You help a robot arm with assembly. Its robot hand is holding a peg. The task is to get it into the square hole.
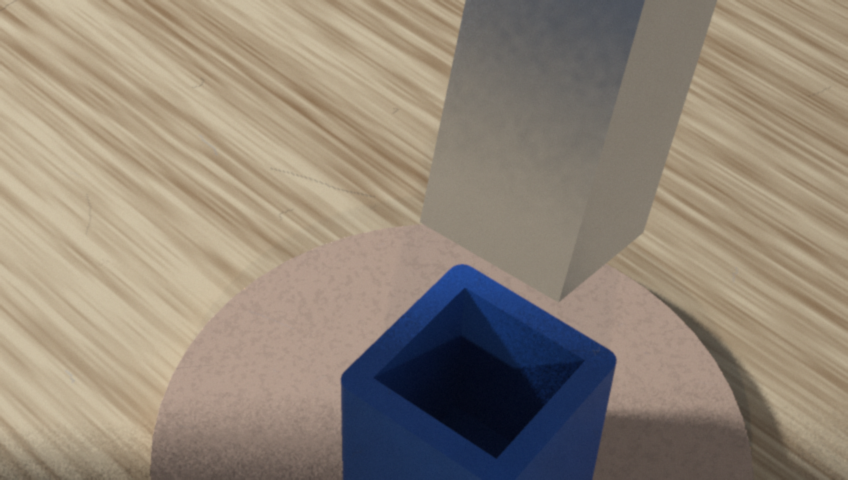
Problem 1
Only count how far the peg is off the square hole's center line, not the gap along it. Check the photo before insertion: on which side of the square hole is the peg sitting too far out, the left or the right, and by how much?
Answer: The right, 7.8 mm
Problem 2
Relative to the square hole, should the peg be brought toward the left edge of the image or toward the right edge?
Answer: It should be brought toward the left edge.
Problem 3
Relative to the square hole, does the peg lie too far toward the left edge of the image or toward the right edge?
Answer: It lies too far toward the right edge.
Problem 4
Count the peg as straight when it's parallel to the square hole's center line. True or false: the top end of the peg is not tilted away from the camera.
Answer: False
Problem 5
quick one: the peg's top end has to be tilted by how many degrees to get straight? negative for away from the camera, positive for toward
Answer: +12°
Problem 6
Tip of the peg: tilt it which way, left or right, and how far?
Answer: 7° to the right
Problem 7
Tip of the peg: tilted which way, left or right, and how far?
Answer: 7° to the left
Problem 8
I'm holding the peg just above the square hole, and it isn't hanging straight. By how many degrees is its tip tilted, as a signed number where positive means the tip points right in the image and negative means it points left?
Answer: -7°
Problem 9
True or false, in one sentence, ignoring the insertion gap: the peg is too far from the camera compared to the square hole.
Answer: True, it is too far from the camera.
